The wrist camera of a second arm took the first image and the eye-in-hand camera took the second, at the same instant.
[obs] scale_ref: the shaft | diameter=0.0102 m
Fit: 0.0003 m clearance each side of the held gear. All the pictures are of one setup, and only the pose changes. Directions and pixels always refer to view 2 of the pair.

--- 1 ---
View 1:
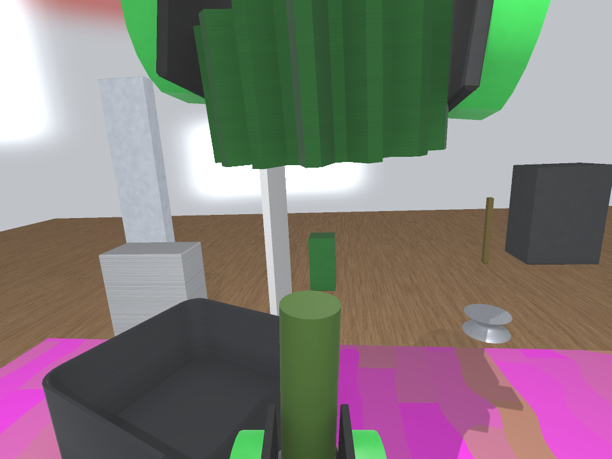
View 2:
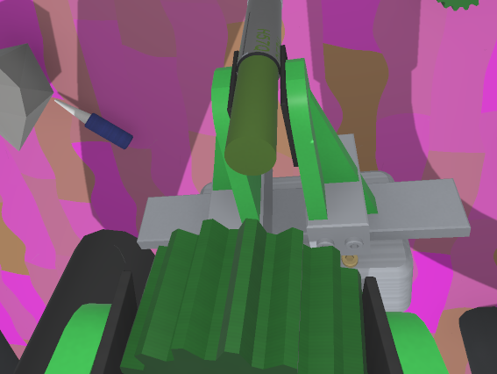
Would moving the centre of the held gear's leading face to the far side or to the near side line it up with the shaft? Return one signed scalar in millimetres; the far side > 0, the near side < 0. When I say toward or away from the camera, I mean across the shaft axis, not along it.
-1.5
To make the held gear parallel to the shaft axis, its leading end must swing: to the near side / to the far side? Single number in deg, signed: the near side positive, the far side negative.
-6
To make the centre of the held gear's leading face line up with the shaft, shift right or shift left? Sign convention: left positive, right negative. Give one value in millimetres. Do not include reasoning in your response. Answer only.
2.6
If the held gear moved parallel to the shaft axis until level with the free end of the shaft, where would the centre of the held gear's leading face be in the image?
(263, 163)

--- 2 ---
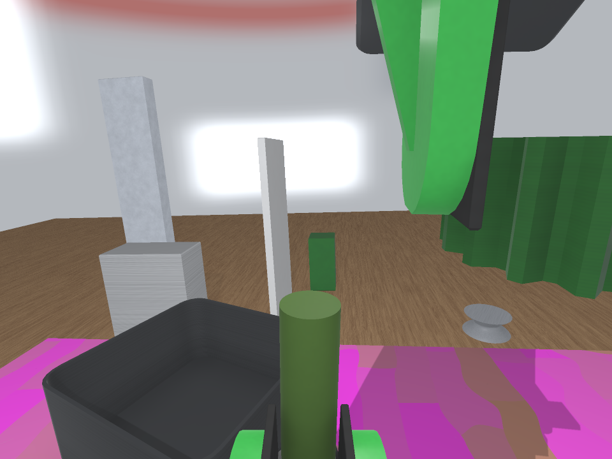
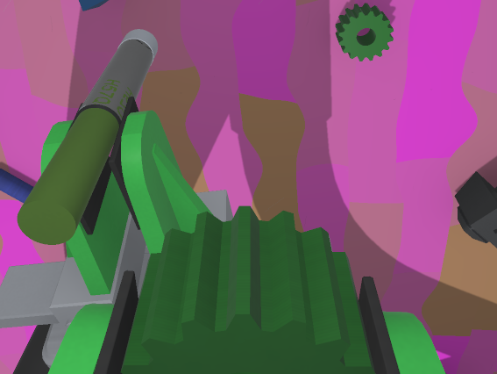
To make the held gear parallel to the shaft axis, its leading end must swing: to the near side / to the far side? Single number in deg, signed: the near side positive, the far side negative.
-1
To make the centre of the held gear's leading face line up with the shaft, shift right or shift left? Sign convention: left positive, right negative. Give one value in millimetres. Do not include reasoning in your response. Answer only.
33.8
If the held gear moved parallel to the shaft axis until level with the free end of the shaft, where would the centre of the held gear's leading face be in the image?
(247, 227)

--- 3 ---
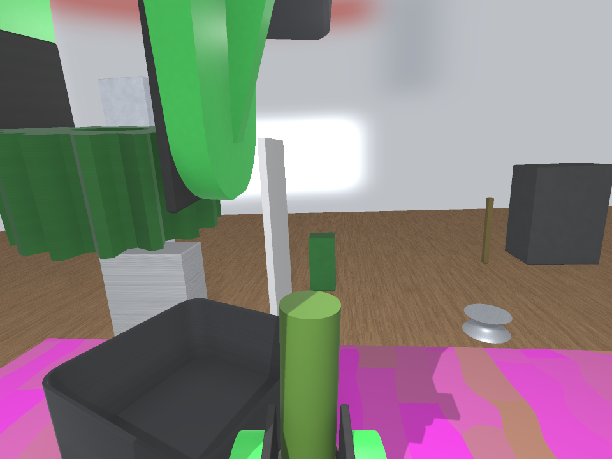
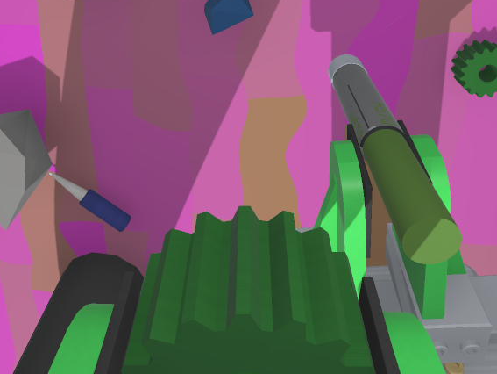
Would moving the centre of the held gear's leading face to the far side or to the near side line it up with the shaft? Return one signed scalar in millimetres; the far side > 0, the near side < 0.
10.4
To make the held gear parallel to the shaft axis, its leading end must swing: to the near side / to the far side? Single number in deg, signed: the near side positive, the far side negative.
-5
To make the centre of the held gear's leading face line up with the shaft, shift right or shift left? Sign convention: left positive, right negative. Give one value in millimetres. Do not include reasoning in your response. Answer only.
-30.1
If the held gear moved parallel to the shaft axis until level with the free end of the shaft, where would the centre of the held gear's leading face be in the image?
(249, 227)

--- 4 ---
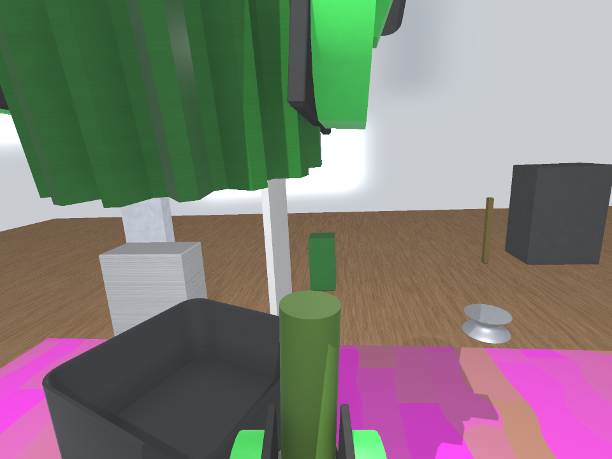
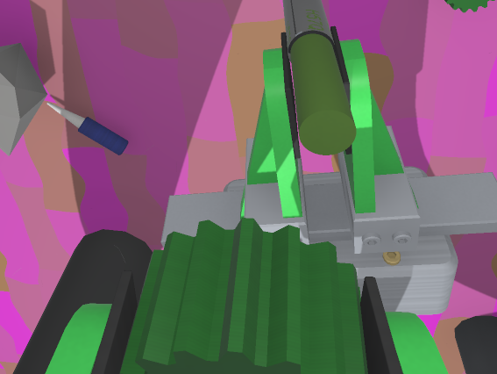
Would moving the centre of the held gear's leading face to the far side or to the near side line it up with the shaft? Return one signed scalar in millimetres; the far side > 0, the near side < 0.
-9.2
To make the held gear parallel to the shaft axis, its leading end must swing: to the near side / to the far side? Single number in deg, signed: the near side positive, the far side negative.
-6
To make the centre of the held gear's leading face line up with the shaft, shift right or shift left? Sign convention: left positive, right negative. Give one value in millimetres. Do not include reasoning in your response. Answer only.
-13.8
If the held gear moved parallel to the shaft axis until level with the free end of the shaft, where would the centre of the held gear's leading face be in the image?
(255, 175)
